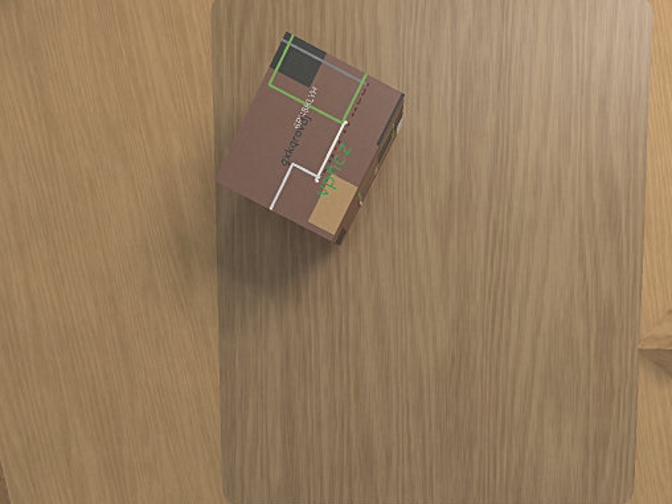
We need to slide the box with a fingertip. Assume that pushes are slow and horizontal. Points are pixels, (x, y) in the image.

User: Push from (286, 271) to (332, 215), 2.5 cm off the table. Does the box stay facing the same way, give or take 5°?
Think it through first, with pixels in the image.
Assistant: In the image, it goes mostly up.
The center of mass is at (316, 150).
The push's line passes right of the center of mass.
Pushing up, right of the center of mass, turns it counterclockwise.
Answer: No
